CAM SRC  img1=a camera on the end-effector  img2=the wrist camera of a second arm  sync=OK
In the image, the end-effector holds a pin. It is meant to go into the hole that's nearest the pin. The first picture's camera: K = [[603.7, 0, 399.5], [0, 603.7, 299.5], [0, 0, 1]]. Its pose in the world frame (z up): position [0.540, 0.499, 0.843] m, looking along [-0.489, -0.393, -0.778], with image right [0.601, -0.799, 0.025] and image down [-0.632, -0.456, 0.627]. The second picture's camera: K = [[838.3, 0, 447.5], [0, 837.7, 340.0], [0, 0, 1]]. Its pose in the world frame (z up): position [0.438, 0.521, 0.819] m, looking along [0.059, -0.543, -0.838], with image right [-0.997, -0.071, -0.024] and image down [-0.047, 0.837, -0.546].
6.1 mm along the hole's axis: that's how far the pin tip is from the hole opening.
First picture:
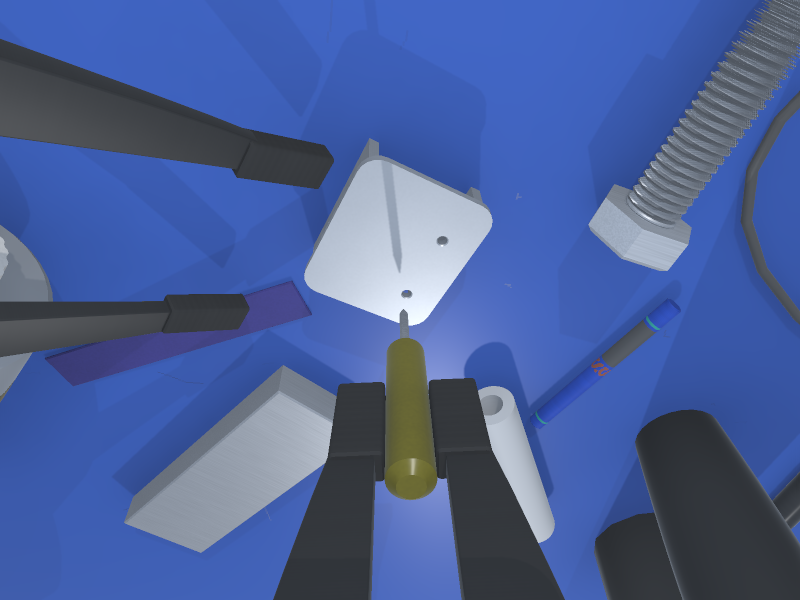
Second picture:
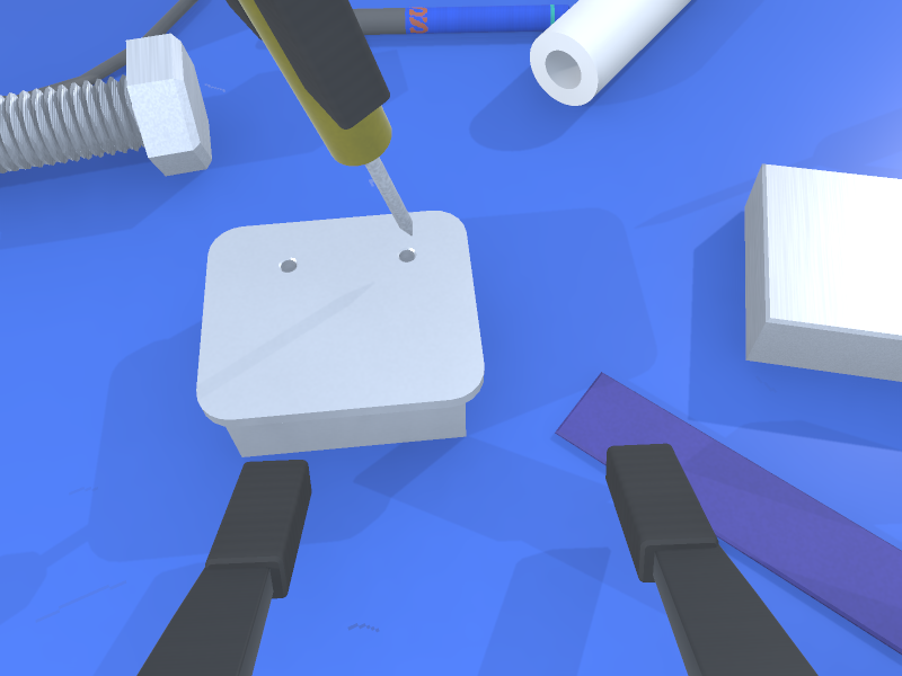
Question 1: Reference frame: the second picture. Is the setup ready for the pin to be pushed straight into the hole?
Not yet. Tilt the pin's rear end 13° right and 8° to the far side, pivoting on its leading end. Move the pin 1.2 mm left and 0.7 mm to the far side. Then push it straight in.
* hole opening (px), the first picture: x=406, y=294
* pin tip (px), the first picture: x=403, y=309
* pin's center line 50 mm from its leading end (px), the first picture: x=407, y=407
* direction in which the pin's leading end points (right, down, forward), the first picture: [-0.01, -0.40, 0.91]
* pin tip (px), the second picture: x=411, y=234
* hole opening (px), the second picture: x=406, y=254
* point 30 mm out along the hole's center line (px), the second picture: x=393, y=126
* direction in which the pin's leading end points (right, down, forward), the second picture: [0.23, 0.40, 0.89]
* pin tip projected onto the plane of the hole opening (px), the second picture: x=413, y=257
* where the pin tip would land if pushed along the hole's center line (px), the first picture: x=402, y=296
